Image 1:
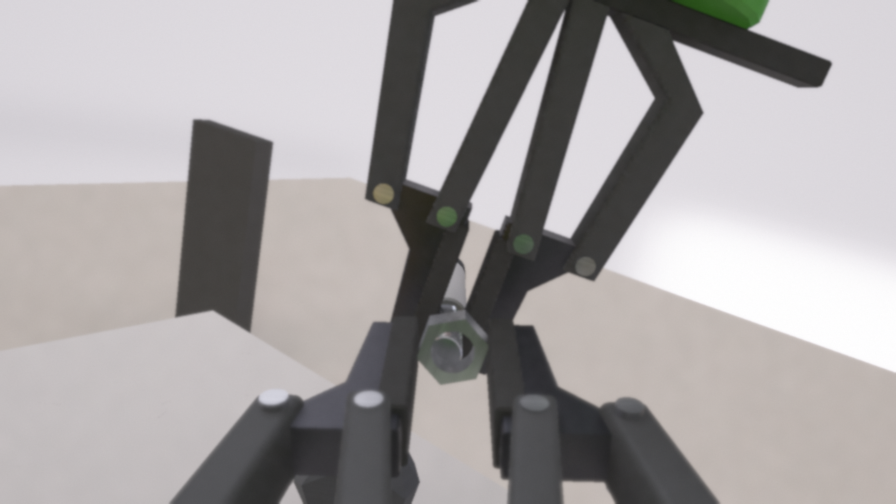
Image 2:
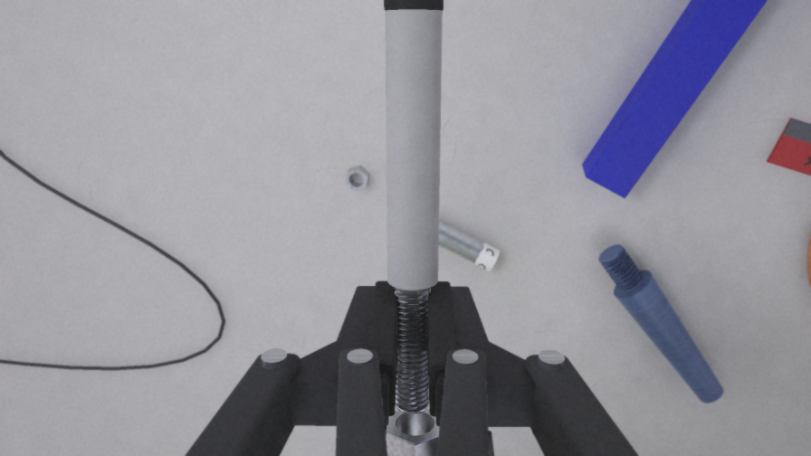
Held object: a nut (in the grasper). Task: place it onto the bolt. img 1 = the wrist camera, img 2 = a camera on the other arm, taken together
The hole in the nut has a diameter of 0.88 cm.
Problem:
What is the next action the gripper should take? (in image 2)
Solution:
Tilt the nut's rear end 2° toward the camera, pivoting on its leading end. Shift the nut 0.6 mm left and 3.9 mm away from the camera. Then slide it straight on.
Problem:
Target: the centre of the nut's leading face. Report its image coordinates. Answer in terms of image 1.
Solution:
[452, 341]
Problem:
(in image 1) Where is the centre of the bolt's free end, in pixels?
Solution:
[443, 354]
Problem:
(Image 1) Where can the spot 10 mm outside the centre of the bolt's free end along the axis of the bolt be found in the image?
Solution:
[442, 369]
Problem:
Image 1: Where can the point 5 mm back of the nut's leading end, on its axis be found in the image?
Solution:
[452, 349]
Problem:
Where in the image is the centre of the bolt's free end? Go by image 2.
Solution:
[412, 405]
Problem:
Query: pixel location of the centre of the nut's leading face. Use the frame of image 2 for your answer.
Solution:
[415, 422]
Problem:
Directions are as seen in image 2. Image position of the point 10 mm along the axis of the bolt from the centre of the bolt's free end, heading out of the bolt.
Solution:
[412, 442]
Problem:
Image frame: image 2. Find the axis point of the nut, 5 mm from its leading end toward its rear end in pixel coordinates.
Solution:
[415, 441]
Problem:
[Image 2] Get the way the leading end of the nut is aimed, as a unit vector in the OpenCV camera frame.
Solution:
[-0.01, -0.95, -0.32]
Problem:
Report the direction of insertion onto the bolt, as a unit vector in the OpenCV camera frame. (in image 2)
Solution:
[0.00, -0.96, -0.28]
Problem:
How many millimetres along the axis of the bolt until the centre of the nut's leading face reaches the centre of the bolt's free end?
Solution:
2.0 mm
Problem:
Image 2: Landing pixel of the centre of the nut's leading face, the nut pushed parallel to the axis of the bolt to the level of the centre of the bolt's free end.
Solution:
[415, 414]
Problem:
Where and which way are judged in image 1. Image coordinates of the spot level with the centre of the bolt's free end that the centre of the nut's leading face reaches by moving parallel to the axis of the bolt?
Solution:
[452, 338]
